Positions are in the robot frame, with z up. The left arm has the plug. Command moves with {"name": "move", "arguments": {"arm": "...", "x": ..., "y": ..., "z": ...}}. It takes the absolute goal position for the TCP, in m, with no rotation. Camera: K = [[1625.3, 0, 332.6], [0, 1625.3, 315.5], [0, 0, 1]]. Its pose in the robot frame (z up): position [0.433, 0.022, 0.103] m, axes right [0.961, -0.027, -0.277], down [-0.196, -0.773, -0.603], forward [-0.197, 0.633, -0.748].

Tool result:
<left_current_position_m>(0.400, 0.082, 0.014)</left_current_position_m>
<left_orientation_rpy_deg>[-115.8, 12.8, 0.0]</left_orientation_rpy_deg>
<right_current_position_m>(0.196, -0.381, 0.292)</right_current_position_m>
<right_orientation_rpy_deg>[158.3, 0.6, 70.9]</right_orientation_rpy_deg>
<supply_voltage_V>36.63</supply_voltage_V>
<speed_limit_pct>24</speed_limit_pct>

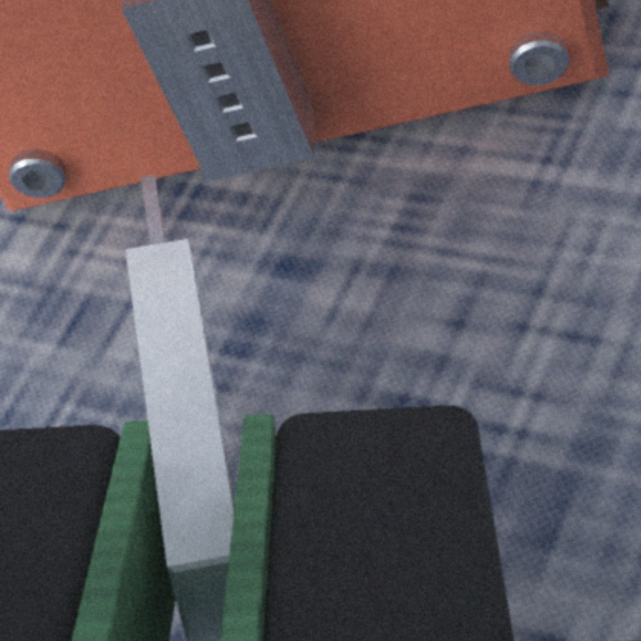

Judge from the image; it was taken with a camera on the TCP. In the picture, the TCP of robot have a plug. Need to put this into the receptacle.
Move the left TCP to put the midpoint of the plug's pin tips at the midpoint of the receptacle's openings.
{"name": "move", "arguments": {"arm": "left", "x": 0.406, "y": 0.095, "z": 0.016}}

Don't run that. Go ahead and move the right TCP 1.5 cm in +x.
{"name": "move", "arguments": {"arm": "right", "x": 0.211, "y": -0.381, "z": 0.292}}
